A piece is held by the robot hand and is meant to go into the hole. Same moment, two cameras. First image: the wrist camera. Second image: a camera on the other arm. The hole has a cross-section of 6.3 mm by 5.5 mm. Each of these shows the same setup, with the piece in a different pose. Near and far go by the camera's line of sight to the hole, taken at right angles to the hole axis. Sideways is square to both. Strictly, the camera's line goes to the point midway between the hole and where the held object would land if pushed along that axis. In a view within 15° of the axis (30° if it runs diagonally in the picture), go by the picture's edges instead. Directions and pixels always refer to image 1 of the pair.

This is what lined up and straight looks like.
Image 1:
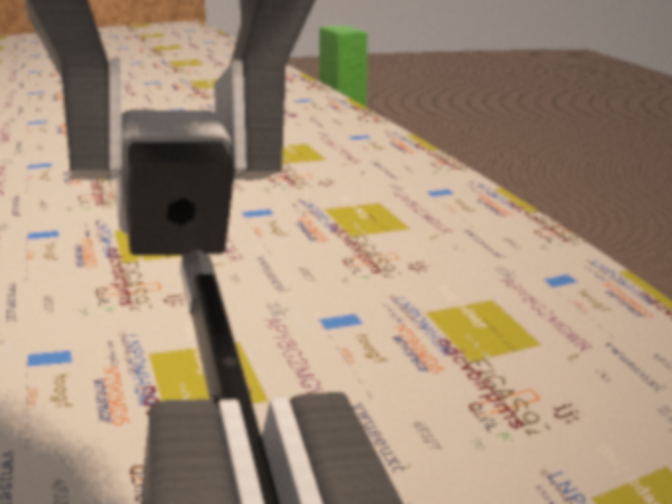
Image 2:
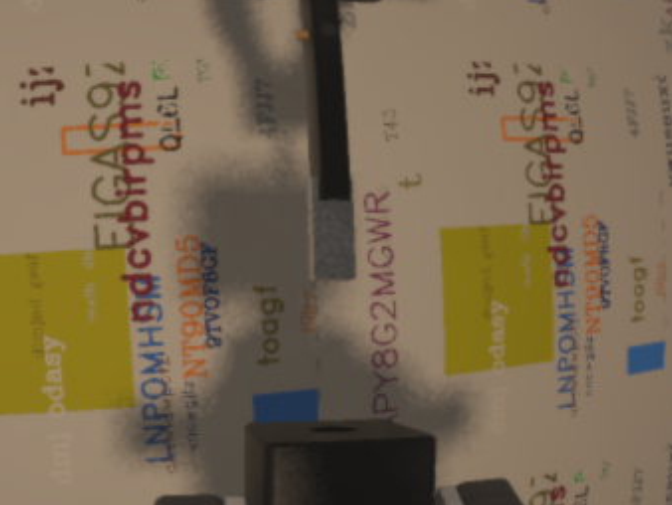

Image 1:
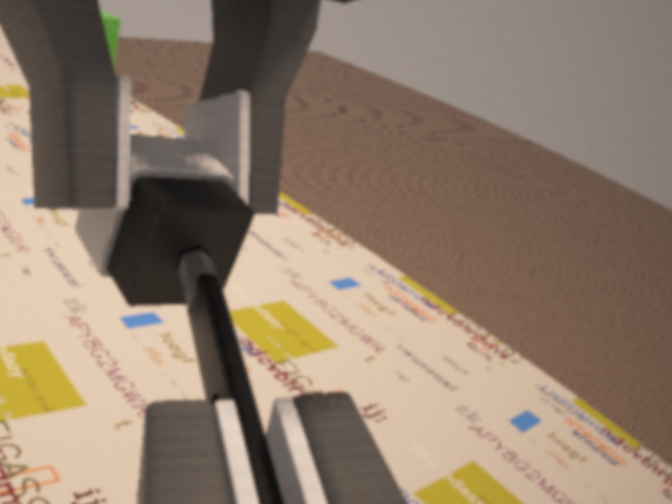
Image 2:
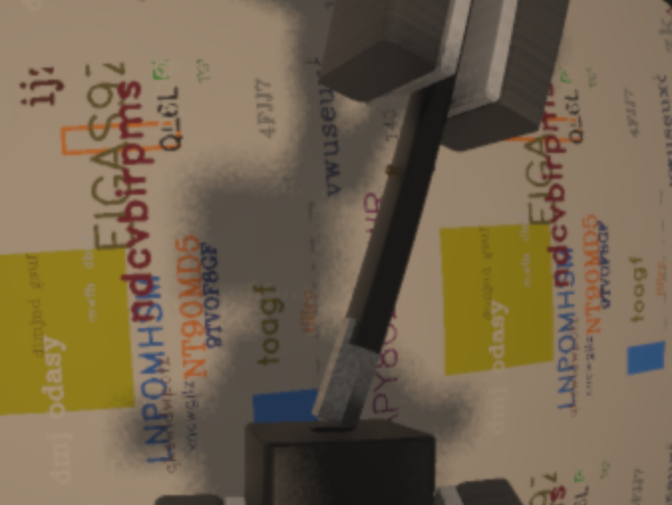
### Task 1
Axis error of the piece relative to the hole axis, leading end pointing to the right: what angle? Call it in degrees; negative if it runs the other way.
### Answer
+13
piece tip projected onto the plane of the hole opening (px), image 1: (192, 259)
